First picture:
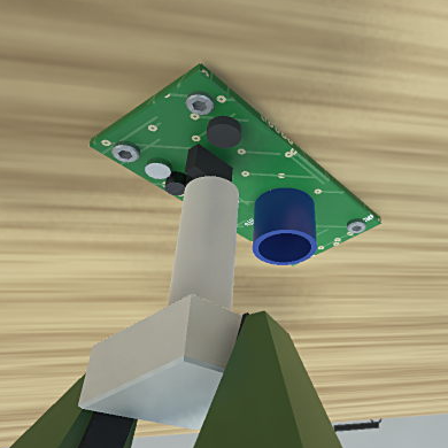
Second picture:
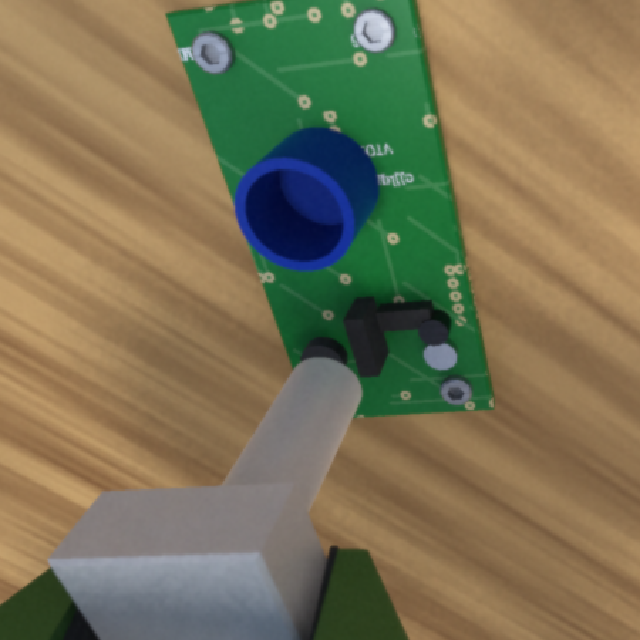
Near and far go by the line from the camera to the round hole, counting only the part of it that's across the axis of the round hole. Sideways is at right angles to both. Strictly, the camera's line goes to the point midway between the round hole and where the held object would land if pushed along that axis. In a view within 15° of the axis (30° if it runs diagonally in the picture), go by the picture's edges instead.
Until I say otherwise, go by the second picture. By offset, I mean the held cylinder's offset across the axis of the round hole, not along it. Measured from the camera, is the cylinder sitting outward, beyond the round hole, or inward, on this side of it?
Outward

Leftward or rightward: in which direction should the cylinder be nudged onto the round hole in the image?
Leftward

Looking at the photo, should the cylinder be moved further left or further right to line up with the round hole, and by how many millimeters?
Further left, 16 mm
